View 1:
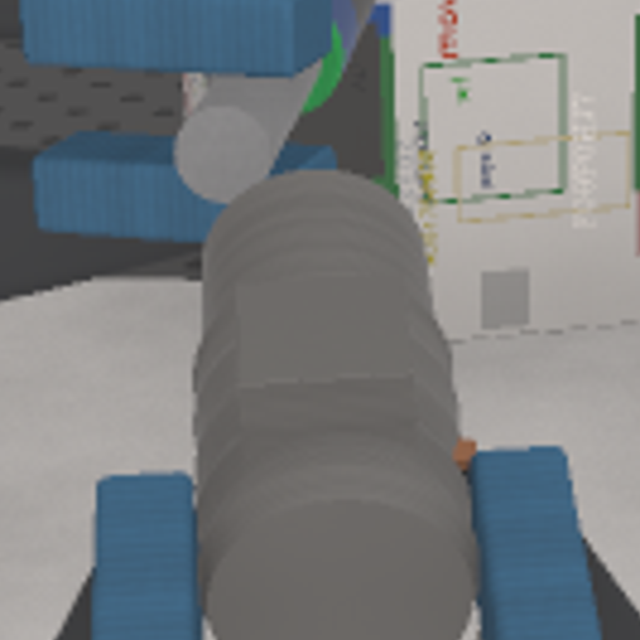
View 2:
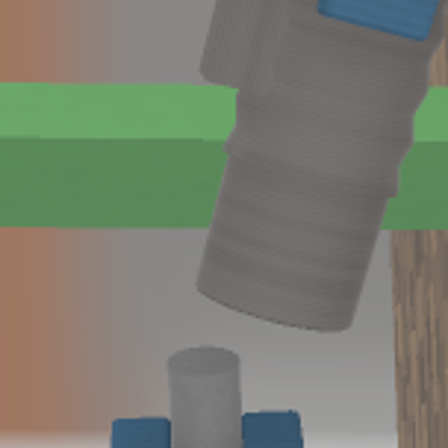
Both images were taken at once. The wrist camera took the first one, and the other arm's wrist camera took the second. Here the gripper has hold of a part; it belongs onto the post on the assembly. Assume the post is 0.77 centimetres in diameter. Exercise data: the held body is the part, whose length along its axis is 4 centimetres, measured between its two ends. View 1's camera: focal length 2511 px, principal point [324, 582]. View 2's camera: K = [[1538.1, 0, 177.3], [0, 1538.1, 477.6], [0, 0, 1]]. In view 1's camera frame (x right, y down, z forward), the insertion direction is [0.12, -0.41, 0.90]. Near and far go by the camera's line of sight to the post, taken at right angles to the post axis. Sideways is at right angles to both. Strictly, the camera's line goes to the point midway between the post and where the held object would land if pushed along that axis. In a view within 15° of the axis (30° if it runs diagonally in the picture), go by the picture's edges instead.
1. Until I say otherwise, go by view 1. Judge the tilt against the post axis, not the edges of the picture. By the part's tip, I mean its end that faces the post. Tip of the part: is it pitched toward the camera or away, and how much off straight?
Toward, 11°
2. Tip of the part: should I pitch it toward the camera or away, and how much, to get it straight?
Away, 11°
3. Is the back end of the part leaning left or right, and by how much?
Right, 16°
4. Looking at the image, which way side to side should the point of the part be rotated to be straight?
Right
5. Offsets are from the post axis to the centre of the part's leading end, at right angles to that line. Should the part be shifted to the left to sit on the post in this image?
Yes
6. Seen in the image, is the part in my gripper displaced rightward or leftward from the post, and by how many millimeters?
Rightward, 10.2 mm
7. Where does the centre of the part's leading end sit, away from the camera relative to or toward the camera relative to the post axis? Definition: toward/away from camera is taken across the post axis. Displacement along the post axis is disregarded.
Away
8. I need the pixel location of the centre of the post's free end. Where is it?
[222, 154]
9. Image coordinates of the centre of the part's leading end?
[314, 264]
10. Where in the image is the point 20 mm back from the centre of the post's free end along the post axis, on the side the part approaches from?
[180, 228]
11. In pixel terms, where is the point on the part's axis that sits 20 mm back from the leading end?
[326, 421]
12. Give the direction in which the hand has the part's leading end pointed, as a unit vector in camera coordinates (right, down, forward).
[-0.05, -0.66, 0.75]
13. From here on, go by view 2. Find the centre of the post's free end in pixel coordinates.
[203, 361]
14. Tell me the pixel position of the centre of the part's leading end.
[272, 305]
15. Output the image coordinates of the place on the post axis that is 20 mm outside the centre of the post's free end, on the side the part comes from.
[195, 177]
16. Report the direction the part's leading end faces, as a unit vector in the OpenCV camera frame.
[-0.24, 0.92, 0.32]
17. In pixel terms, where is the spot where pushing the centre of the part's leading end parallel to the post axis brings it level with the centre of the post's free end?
[273, 330]
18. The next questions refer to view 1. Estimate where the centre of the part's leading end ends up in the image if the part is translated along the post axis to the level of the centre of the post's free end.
[318, 253]
